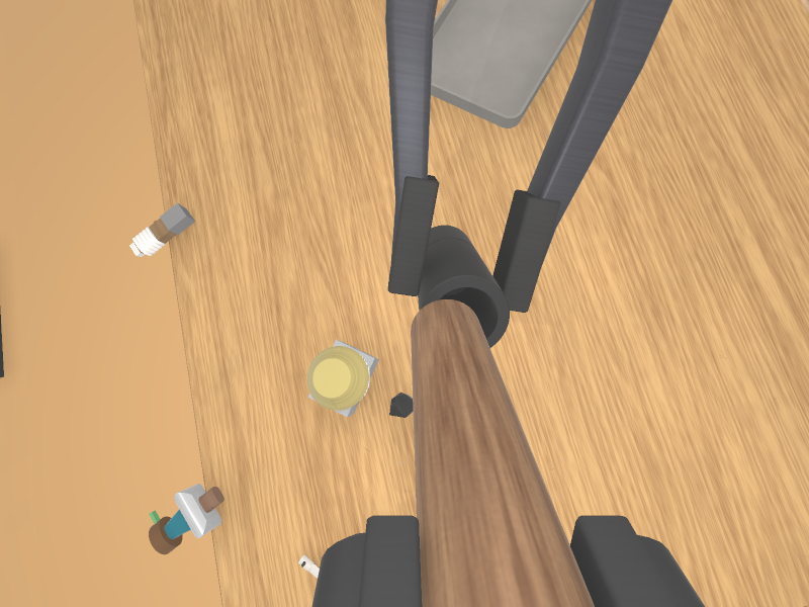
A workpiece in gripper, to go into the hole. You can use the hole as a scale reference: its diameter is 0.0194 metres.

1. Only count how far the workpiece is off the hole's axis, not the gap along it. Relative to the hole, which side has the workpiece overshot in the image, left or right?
Left
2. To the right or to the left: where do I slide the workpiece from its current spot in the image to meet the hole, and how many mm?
To the right, 6 mm
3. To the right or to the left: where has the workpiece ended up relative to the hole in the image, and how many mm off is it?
To the left, 6 mm
